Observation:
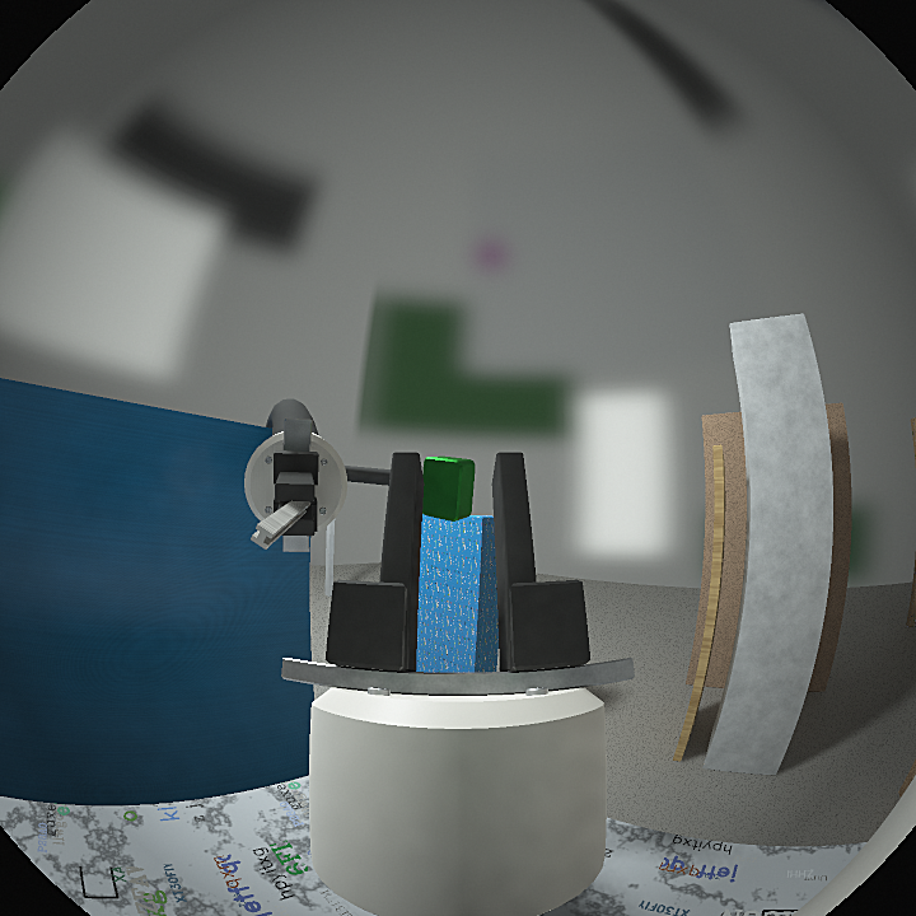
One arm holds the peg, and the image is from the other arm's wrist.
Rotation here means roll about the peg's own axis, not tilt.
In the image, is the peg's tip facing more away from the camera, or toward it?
toward
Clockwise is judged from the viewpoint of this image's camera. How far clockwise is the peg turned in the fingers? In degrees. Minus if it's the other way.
28
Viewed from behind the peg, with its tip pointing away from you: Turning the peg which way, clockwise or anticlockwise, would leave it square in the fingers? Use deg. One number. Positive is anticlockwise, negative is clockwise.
-28
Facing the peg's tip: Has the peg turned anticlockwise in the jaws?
no
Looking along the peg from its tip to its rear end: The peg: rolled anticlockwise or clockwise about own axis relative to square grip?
clockwise
